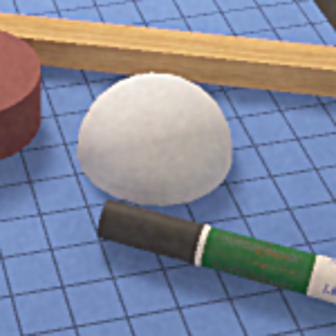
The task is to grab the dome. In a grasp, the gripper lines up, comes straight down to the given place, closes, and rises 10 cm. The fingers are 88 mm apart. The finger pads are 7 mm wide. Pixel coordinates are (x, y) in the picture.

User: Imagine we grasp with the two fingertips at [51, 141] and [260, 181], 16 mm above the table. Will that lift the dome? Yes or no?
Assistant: No
